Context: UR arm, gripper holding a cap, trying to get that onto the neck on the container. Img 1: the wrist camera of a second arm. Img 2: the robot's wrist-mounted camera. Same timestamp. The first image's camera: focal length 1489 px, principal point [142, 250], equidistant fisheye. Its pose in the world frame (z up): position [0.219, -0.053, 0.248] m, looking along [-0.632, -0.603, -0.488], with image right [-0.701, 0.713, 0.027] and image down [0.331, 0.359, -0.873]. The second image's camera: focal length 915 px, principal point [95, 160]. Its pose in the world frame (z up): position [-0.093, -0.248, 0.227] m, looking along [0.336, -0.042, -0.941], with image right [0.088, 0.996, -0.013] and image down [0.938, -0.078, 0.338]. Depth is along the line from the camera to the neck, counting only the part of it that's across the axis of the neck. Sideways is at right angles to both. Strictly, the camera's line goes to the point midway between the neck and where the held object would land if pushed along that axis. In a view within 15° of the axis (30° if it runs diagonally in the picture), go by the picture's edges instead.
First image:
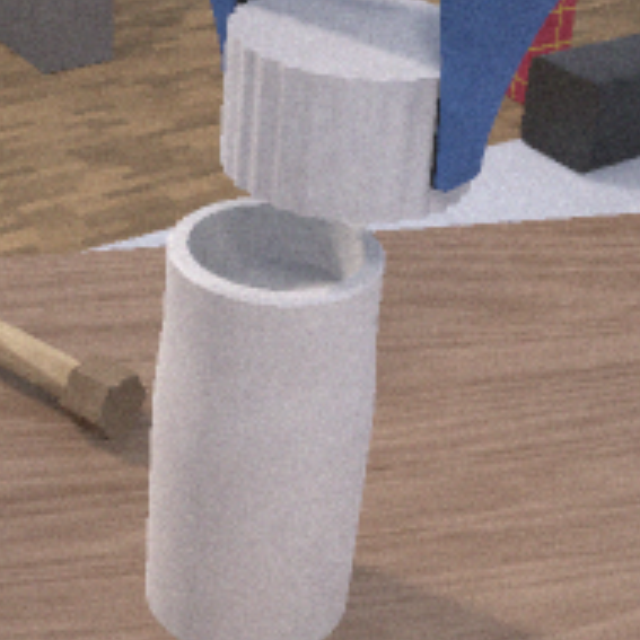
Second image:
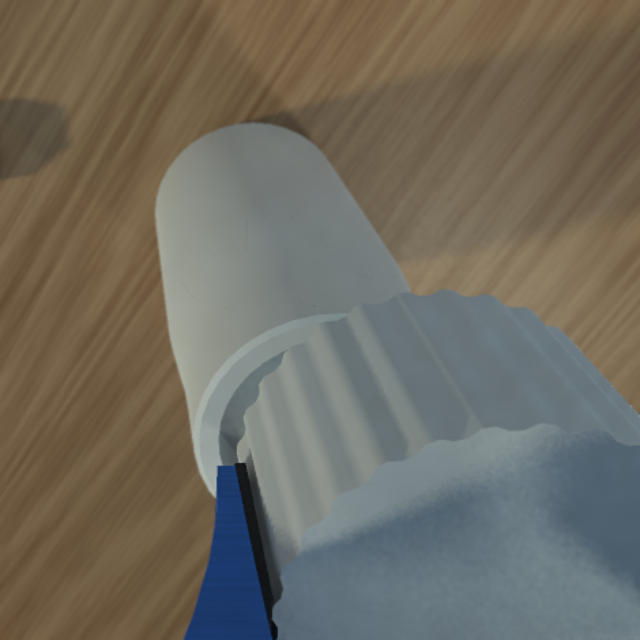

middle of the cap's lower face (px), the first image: [346, 164]
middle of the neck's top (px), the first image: [276, 245]
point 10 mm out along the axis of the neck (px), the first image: [280, 202]
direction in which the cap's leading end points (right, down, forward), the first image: [-0.03, 0.87, 0.49]
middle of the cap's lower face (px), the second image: [419, 452]
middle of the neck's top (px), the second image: [331, 437]
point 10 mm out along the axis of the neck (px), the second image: [346, 478]
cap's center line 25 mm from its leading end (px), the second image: [488, 589]
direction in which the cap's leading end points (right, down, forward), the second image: [0.01, -0.34, 0.94]
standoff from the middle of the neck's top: 18.3 mm
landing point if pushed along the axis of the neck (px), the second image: [383, 380]
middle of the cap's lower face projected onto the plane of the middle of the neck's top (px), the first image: [338, 242]
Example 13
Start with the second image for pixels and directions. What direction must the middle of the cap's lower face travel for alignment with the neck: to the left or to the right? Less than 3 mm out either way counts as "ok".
left
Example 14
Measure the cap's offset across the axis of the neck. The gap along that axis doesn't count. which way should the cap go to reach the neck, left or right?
left
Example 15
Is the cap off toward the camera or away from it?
toward
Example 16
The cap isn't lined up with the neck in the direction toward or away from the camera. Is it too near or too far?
Too near
